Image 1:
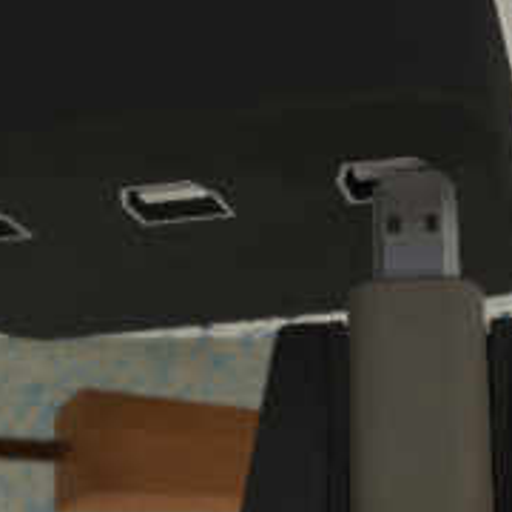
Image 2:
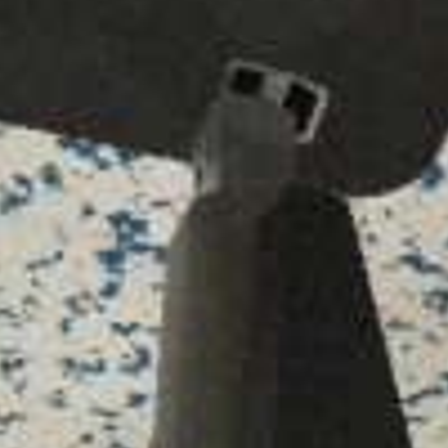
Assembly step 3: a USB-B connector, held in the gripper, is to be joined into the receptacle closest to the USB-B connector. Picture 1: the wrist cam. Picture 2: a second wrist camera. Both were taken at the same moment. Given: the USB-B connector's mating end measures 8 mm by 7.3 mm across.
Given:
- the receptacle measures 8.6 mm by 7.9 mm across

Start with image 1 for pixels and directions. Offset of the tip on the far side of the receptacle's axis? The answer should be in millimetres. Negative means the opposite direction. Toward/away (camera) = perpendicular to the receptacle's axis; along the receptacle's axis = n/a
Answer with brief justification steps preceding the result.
Image 1: tip at [414, 189], receptacle at [388, 179]
Image 2: tip at [246, 121], receptacle at [269, 105]
Let g be the gap along the axis, d the offset away from image 1's camera, and s the offset to the right in image 1
s ≈ 2.5 mm
In image 1 it looks 0.9 mm out along the axis: 0.92 g + 0.4 d = 0.9
In image 2 it looks -1.8 mm across the axis (right is positive): -0.95 d - 0.3 s = -1.8
Solving: g = 0.5 mm, d = 1.1 mm
Answer: +1.1

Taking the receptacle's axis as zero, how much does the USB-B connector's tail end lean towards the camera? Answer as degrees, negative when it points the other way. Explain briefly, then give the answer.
Tip at [414, 189]
30 mm back along its center line: [422, 484]
If it were straight, that would be at [428, 491]
The difference has a component of 6.1 px nearer to the camera
At about 1.94 px/mm, that's 6.1 / 1.94 = 3.1 mm
Its tail end leans asin(3.1 / 30) = 6° that way, so its tip points further from the camera
Answer: +6

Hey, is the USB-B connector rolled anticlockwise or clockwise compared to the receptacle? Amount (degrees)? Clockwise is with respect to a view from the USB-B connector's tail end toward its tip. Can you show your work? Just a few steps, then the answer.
Across its tip, its midline runs from [373, 190] to [454, 187]
Matched to the receptacle, that would run from [374, 193] to [454, 184]
So it's rolled about 7° clockwise
Answer: clockwise, 7 degrees
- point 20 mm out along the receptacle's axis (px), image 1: [396, 380]
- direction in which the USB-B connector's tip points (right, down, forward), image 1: [-0.04, -0.95, 0.29]
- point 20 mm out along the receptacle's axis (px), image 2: [242, 298]
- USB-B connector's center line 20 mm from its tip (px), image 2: [242, 319]
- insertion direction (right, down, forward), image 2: [0.09, -0.71, 0.70]
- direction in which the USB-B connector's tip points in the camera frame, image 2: [-0.02, -0.73, 0.69]
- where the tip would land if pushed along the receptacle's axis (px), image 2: [247, 117]
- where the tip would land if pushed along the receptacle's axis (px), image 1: [413, 183]

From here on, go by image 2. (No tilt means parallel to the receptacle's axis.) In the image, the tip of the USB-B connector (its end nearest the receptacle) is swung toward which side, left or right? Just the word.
left
